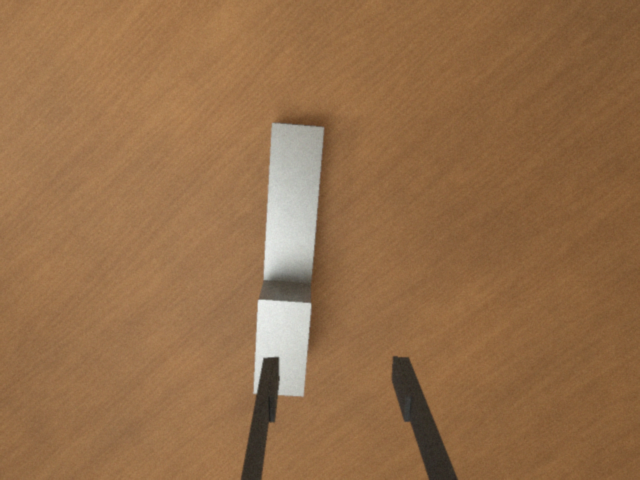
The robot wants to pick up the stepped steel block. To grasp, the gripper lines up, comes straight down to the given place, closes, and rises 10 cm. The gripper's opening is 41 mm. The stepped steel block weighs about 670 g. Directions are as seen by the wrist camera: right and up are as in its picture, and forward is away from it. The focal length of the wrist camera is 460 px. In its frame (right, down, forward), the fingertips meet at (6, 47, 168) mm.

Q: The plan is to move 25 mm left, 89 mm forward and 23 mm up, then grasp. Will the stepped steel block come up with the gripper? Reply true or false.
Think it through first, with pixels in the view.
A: Open fingertips: (248, 282) and (322, 282)
Their height above the table: 10 mm
Way in: clear.
The fingers overlap it by 31 mm from their tips.
Width at the pads: 26 mm
Once gripped, the pads press on it head-on.
Weight: about 670 g
Center of mass: (286, 288), 2 mm horizontally from the middle of where it's gripped
The pads can hold that.
Answer: true
